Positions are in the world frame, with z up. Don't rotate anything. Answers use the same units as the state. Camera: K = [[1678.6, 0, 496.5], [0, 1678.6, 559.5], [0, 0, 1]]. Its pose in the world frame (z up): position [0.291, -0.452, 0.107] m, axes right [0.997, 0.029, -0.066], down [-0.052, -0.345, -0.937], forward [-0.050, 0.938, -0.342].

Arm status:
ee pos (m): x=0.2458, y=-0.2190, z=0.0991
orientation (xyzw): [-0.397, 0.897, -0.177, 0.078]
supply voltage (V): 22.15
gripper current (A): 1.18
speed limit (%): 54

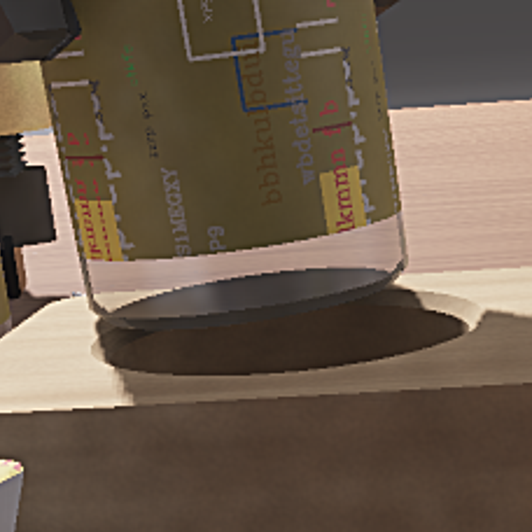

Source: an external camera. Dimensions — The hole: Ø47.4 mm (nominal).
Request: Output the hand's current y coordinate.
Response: -0.2190
